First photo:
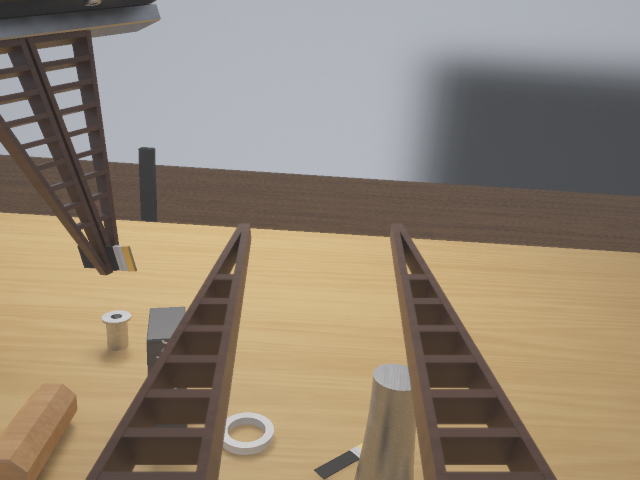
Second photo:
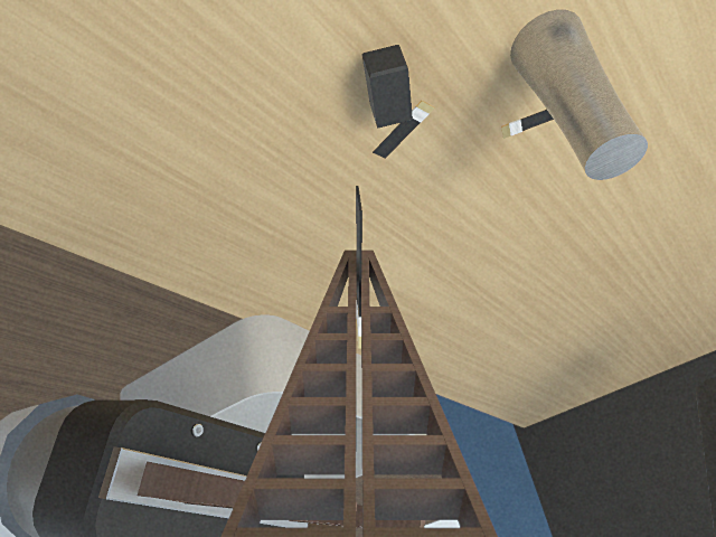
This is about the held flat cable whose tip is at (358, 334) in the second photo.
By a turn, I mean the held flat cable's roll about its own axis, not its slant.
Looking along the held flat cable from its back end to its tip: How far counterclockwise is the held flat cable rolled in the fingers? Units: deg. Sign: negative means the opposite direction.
4

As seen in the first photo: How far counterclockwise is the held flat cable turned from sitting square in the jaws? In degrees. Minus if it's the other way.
-4

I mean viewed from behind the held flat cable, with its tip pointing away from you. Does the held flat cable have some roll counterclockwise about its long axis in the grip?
yes
